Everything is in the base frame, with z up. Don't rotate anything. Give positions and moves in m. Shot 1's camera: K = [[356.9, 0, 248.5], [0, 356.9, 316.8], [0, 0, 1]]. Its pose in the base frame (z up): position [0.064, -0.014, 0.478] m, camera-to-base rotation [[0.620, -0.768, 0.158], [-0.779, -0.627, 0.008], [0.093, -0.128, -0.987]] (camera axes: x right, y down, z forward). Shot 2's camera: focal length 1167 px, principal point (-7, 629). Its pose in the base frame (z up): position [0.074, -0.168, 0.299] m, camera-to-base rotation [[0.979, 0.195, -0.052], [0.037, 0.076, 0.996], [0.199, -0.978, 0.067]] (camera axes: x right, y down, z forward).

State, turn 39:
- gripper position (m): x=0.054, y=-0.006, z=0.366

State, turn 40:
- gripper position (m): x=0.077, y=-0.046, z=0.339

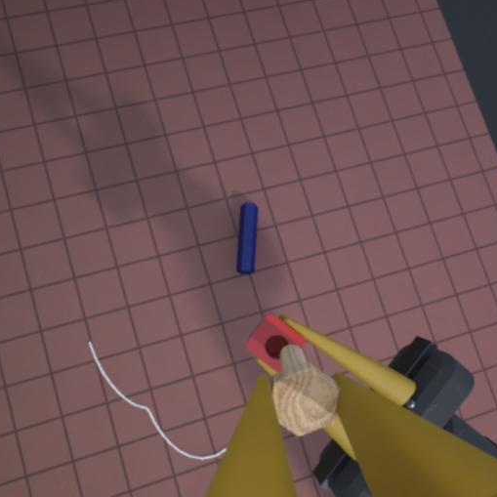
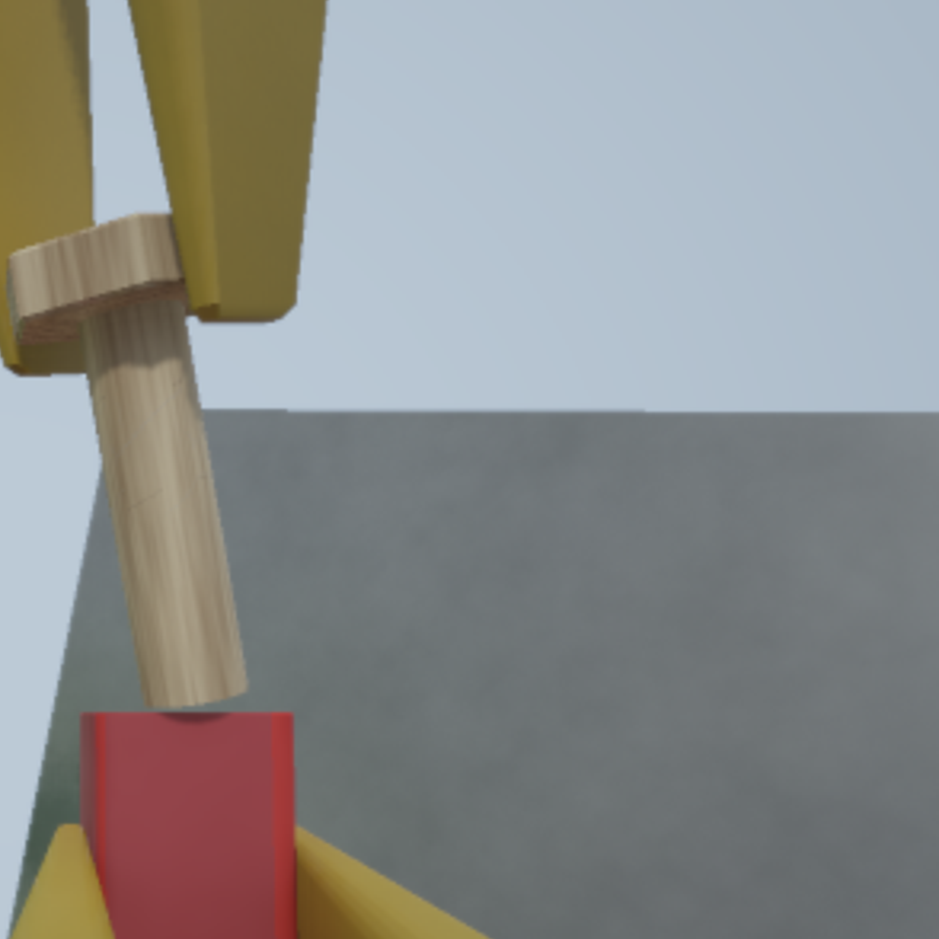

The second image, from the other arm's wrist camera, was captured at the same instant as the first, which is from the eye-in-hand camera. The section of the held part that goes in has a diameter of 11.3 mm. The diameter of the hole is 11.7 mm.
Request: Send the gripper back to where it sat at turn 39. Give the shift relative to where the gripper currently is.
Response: x=-0.023, y=0.040, z=0.027

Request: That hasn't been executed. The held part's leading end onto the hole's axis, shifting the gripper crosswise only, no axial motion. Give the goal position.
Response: x=0.076, y=-0.038, z=0.339

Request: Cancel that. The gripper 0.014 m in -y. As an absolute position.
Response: x=0.077, y=-0.060, z=0.339
